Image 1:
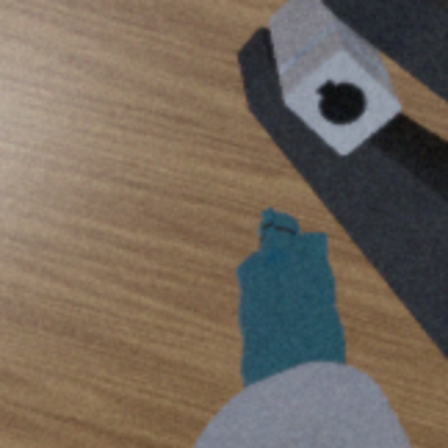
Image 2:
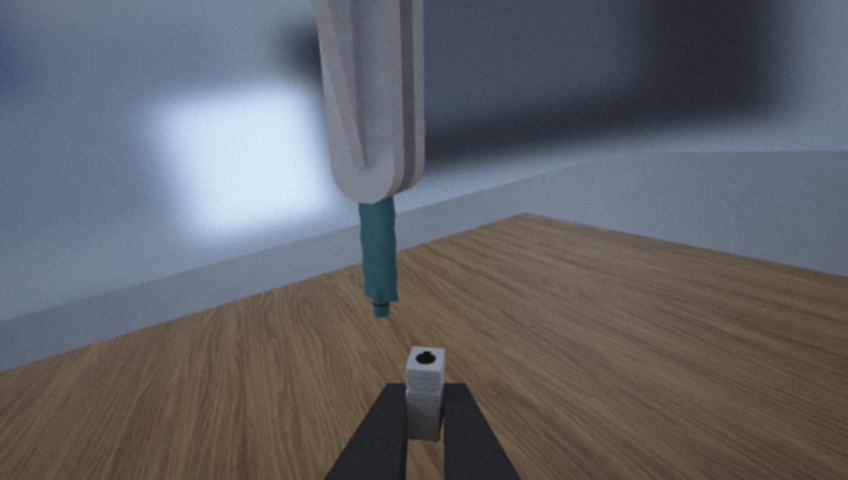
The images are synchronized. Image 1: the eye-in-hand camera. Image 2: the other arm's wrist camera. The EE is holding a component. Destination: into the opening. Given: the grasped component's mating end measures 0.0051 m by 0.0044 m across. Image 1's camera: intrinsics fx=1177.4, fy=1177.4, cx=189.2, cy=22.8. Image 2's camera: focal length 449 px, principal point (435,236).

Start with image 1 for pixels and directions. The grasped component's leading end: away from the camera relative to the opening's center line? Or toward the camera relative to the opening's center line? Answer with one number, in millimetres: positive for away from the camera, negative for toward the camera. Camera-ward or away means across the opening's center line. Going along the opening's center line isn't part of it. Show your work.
Image 1: leading end at (278,228), opening at (342,103)
Image 2: leading end at (381,313), opening at (425,358)
Let g be the gap along the axis, d the offset away from image 1's camera, and s the offset to the right in image 1
s ≈ -9.6 mm
In image 1 it looks 10.7 mm out along the axis: 0.48 g + 0.88 d + 0.07 s = 10.7
In image 2 it looks 11.1 mm out along the axis: 0.83 g - 0.43 d - 0.36 s = 11.1
Solving: g = 12.4 mm, d = 6.2 mm
Answer: +6.2

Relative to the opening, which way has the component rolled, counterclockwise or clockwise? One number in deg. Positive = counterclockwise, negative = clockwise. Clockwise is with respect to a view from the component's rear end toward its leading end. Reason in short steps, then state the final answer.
Across its leading end, its midline runs from (259,236) to (297,220)
Matched to the opening, that would run from (263,241) to (293,216)
So it's rolled about 17° clockwise
Answer: -17

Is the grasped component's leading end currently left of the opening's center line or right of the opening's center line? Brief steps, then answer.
Leading end at (278,228), opening at (342,103)
Gap along the axis ≈ 12.4 mm
Pushed straight in, it lands at (269,168)
Its miss has a component of 85.7 px left
Scale that way ≈ 8.88 px/mm
Offset = 85.7 / 8.88 = 9.7 mm
Answer: Left
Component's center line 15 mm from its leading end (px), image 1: (288,319)
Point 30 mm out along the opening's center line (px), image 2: (425,252)
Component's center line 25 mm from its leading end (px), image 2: (377,220)
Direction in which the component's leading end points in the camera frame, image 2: [0.01, 0.95, 0.31]
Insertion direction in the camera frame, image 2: [-0.01, 0.94, 0.33]
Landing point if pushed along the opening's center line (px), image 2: (383,355)
